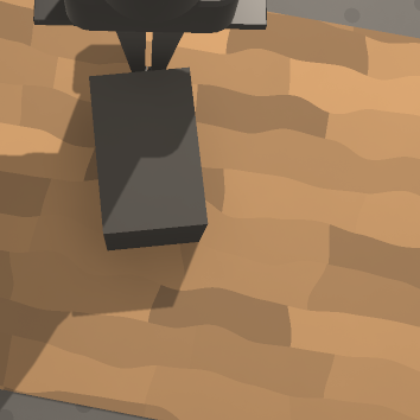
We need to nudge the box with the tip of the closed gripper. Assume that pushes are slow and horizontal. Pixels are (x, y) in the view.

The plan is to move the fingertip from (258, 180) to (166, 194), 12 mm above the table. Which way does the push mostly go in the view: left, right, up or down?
left

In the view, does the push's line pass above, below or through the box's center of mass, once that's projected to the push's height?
Below it

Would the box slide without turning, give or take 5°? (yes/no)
no
